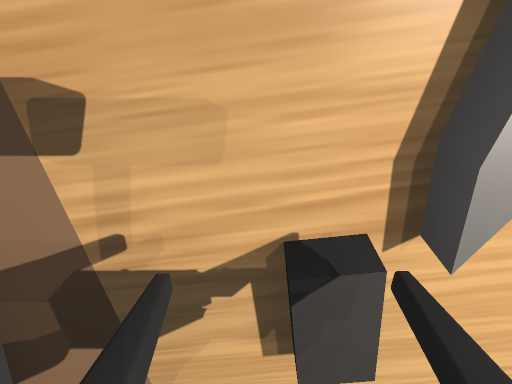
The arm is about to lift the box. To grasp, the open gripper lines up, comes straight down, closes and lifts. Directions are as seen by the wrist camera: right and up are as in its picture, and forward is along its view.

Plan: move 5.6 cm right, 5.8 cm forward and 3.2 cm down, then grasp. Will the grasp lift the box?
No.
